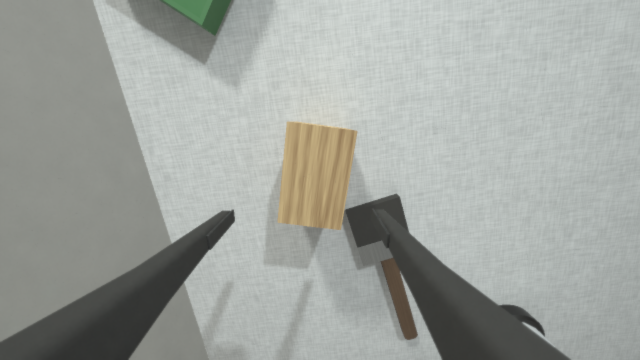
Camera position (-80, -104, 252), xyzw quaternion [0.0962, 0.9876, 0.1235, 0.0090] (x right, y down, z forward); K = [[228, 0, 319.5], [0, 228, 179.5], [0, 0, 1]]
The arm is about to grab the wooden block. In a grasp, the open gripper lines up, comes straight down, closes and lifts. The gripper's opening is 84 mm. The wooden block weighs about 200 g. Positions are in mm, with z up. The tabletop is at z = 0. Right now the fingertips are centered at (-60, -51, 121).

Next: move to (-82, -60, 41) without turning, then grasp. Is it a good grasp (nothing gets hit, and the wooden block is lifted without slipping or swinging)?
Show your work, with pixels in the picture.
Open fingertips: (284, 169) and (373, 168)
Their height above the table: 41 mm
Way in: clear.
The fingers overlap it by 39 mm from their tips.
Width at the pads: 53 mm
Once gripped, the pads press on it about 5° from head-on.
Weight: about 200 g
Center of mass: (316, 168), 1 mm horizontally from the middle of where it's gripped
The pads can hold that.
Answer: Yes
